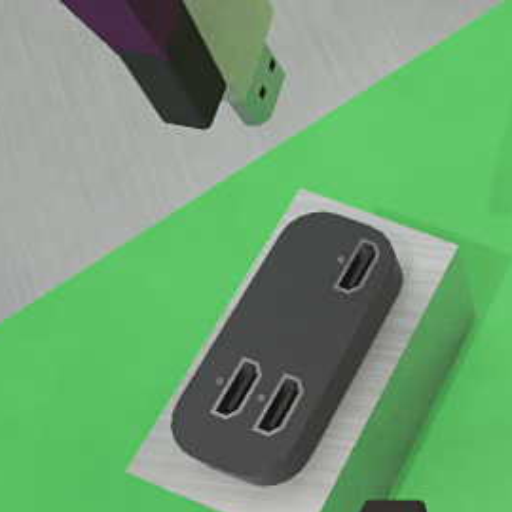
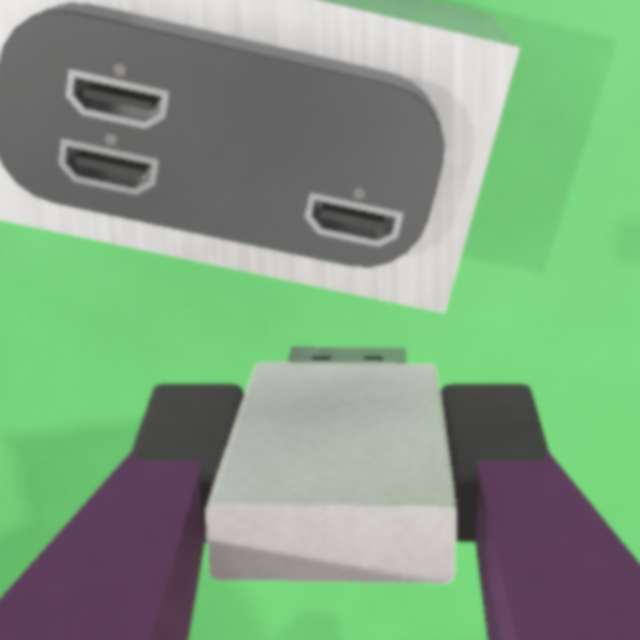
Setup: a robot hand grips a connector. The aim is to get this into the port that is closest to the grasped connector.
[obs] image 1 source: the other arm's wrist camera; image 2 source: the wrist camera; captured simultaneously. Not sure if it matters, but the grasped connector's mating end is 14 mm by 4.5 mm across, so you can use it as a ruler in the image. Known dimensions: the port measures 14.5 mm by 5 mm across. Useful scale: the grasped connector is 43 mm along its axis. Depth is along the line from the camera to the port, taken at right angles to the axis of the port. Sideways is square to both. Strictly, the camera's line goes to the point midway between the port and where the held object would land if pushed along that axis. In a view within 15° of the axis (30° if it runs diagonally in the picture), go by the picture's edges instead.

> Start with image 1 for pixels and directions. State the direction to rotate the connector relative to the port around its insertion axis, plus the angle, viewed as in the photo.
clockwise, 13°

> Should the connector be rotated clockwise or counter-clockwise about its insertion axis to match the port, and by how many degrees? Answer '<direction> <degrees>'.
clockwise 13

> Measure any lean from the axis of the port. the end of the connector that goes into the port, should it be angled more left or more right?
left

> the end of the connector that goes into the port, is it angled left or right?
right

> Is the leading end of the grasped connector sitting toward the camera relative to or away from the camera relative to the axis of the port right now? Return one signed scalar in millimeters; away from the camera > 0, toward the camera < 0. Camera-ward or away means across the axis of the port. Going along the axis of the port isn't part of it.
0.6

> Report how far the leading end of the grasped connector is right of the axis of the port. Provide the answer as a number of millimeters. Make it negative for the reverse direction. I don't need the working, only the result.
-0.6
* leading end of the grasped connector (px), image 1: [267, 96]
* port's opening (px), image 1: [359, 267]
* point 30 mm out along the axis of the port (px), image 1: [321, 193]
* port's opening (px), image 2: [352, 221]
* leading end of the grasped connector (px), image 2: [348, 363]
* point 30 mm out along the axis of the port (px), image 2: [350, 286]
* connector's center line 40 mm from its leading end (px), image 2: [332, 526]
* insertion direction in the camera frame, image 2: [0.00, -0.40, 0.92]
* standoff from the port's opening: 57.2 mm
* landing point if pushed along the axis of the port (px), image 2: [353, 217]
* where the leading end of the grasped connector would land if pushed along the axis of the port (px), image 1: [356, 266]
